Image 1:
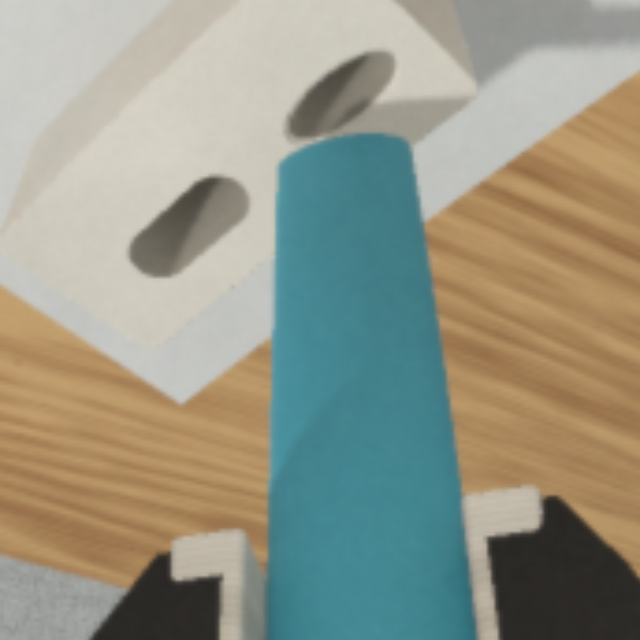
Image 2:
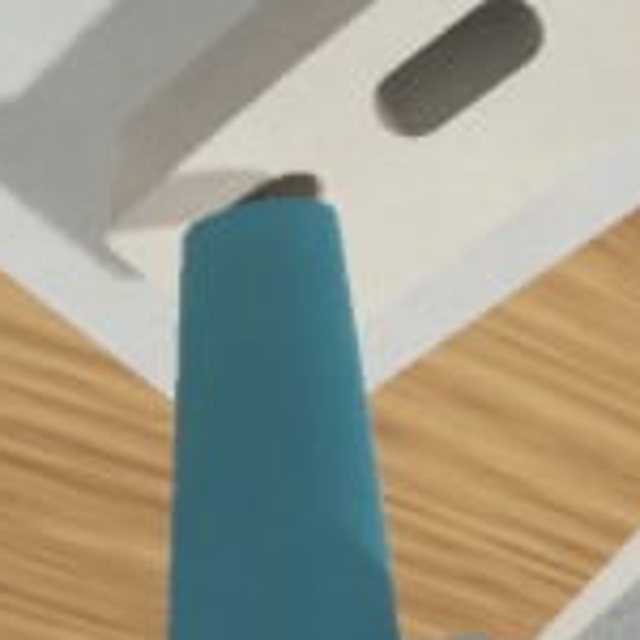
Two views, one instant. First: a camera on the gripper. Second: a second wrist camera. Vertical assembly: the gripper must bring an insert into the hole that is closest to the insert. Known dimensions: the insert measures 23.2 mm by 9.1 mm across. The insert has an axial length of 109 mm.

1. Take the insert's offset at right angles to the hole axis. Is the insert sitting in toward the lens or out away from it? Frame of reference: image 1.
out
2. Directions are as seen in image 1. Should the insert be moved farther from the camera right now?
No
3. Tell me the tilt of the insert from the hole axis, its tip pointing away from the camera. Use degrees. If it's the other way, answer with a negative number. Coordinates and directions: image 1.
0
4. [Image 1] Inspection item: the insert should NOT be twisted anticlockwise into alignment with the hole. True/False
False
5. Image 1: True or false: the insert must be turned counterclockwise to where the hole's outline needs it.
True
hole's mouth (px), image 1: (342, 98)
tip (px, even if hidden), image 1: (343, 155)
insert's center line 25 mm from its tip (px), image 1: (348, 238)
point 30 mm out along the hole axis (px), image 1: (348, 189)
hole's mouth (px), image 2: (256, 225)
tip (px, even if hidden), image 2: (259, 223)
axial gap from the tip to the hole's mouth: 10 mm
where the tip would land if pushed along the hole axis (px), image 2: (257, 192)
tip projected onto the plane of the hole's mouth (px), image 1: (341, 127)
